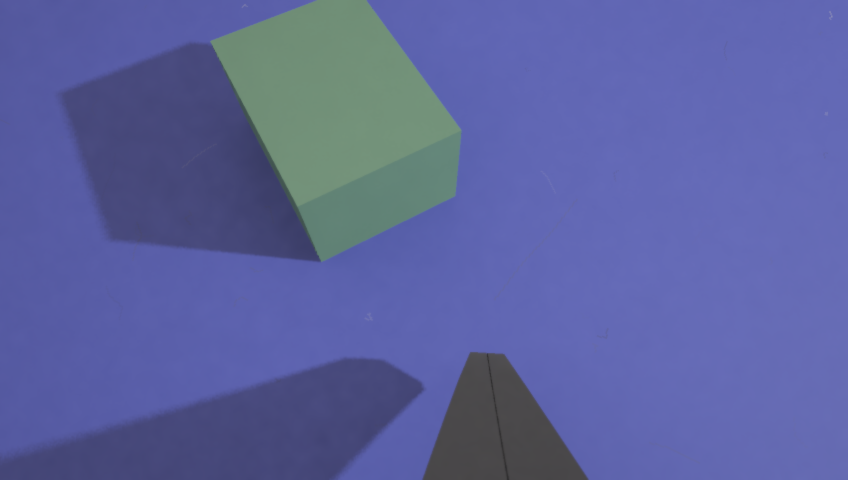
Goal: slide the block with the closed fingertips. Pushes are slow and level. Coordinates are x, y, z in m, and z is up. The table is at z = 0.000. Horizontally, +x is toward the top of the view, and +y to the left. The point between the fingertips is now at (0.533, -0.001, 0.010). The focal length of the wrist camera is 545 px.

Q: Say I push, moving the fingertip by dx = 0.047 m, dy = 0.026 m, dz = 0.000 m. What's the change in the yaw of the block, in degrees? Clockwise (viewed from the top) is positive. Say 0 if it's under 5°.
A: 0
